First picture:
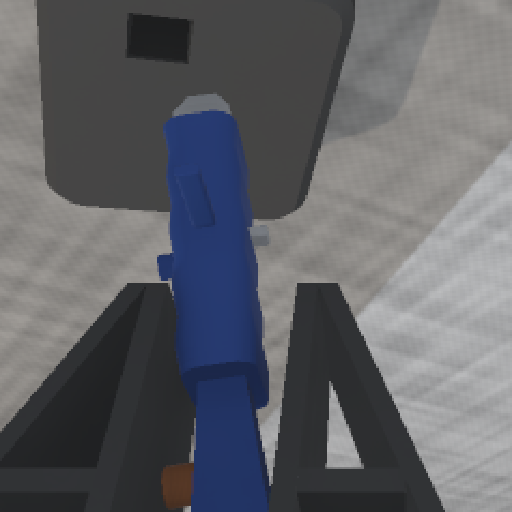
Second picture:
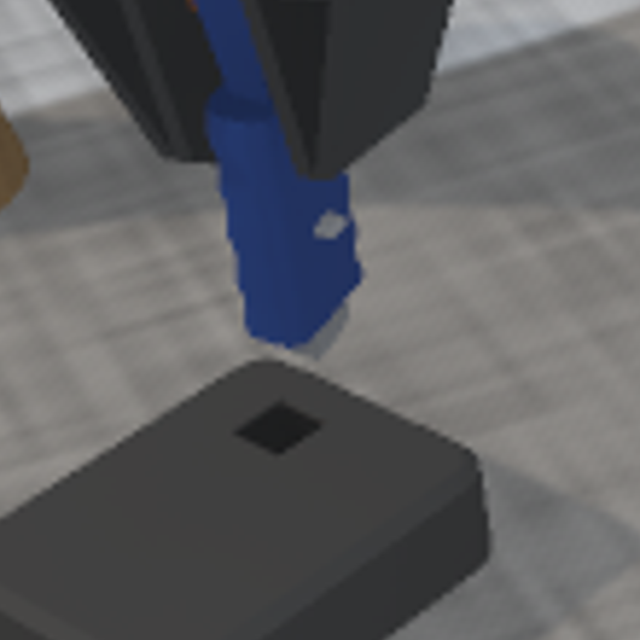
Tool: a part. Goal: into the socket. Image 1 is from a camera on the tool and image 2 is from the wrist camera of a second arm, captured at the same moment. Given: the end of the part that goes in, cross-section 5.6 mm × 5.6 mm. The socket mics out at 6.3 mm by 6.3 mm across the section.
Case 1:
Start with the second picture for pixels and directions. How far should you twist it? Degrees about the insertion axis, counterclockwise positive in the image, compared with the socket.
-14

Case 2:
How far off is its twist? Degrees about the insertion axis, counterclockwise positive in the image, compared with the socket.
+14

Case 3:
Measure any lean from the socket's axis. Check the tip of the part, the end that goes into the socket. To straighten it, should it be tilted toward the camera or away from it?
Toward the camera

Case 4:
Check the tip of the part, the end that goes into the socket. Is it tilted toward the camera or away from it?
Away from it

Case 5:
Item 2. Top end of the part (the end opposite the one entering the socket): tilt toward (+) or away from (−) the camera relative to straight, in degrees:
7°

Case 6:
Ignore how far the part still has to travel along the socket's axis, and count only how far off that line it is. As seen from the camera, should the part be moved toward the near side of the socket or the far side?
far

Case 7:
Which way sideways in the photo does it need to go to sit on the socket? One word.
left
